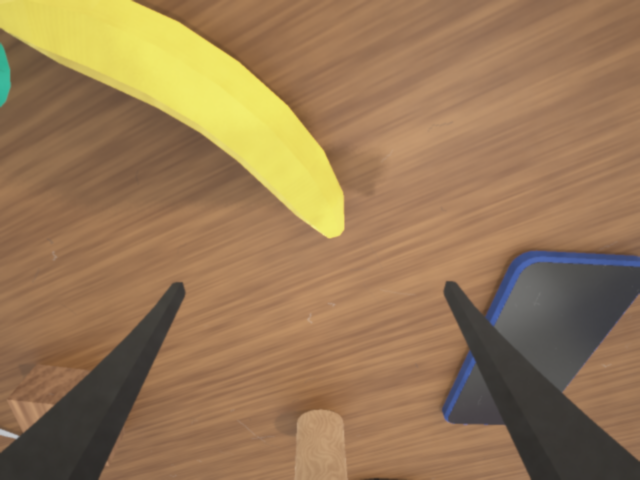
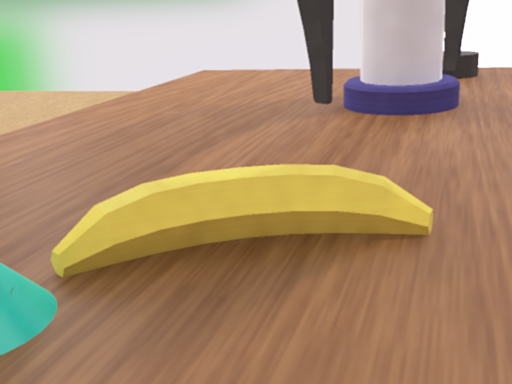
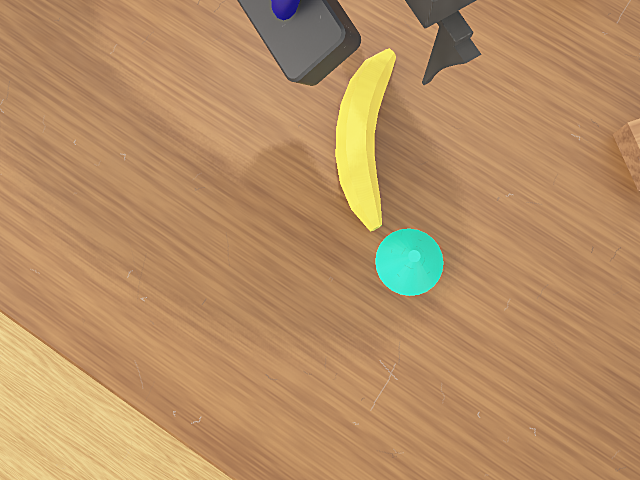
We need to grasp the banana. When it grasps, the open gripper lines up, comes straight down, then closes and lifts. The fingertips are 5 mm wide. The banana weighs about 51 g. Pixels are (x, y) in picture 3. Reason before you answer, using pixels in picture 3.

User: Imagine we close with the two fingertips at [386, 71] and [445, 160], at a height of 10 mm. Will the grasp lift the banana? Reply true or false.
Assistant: Way in: a finger hits the banana at [385, 66].
Answer: false
